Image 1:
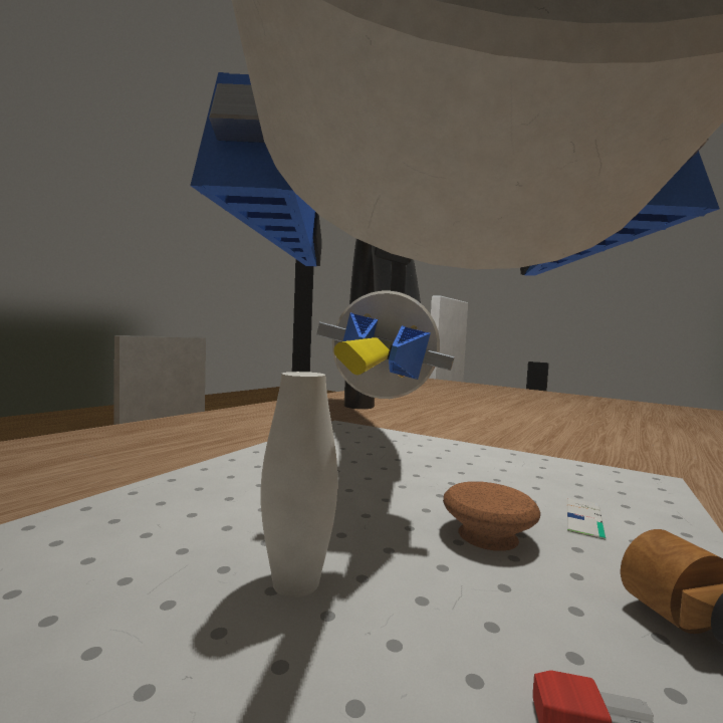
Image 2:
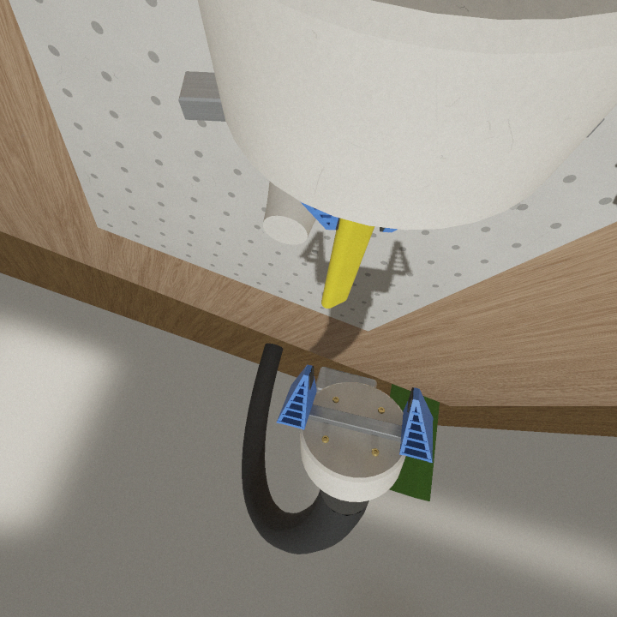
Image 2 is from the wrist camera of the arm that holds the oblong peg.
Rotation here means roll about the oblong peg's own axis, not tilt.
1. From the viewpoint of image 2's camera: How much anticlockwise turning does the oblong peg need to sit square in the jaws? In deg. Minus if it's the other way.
-30
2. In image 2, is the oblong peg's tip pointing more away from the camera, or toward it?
away
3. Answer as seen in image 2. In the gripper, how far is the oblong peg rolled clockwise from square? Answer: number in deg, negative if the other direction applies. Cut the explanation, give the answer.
-30
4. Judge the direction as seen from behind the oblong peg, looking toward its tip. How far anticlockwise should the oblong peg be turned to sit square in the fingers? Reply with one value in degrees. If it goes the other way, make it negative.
-30
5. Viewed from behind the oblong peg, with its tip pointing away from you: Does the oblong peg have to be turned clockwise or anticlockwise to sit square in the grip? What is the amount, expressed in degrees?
clockwise, 30°
